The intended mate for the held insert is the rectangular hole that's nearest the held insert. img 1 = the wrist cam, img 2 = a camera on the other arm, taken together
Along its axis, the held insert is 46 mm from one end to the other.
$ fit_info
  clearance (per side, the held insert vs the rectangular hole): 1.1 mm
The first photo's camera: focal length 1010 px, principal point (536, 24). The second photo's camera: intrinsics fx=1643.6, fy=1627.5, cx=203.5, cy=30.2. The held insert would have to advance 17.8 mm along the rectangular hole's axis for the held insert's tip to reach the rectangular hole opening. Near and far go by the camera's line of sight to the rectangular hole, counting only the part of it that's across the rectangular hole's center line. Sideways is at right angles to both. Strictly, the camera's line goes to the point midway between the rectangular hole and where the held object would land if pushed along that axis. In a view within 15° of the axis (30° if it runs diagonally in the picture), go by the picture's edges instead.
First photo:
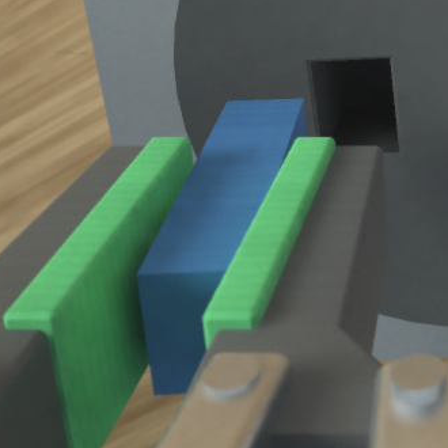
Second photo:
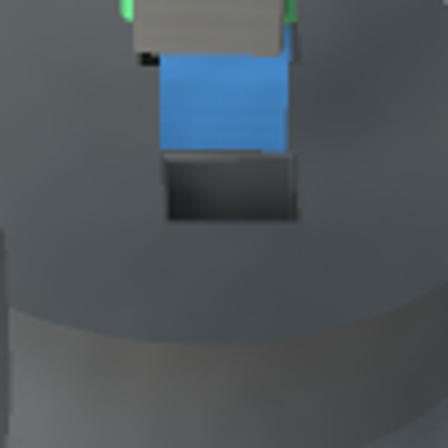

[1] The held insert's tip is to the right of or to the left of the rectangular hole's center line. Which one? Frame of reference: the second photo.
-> left
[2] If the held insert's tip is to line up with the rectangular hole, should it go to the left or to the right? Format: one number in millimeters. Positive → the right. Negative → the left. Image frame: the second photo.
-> 2
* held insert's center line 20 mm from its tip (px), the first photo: (244, 211)
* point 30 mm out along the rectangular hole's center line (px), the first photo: (318, 195)
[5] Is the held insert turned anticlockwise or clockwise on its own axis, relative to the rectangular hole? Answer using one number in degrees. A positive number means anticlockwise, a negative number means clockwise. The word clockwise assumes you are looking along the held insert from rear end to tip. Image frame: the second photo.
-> -3
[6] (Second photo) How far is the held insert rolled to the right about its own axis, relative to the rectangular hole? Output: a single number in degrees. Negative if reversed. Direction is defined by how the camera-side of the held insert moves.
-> -3
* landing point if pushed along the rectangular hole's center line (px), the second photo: (218, 234)
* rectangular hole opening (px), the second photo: (231, 186)
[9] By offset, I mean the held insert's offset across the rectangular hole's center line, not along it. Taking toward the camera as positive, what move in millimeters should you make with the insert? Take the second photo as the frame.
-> -10 mm
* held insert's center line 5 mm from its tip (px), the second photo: (222, 90)
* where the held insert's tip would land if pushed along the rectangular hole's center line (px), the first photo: (296, 99)
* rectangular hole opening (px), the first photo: (355, 109)
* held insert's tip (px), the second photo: (221, 124)
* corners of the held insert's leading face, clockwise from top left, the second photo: (161, 100), (281, 102), (285, 150), (158, 148)
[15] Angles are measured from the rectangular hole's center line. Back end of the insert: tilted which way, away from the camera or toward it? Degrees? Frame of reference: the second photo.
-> Away from the camera, 5°
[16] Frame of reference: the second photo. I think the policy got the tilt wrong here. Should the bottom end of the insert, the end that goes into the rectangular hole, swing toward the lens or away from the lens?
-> away
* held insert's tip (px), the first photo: (270, 146)
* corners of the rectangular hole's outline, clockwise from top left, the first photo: (309, 63), (389, 59), (399, 153), (322, 157)
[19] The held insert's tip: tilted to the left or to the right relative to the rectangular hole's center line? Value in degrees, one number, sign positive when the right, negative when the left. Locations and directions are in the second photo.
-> 0
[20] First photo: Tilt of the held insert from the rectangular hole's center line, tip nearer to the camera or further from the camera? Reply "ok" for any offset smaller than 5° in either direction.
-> ok
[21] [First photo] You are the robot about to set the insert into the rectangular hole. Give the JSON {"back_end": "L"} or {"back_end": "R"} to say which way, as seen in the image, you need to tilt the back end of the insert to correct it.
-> {"back_end": "L"}
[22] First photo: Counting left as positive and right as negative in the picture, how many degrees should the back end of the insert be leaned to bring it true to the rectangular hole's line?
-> 4°
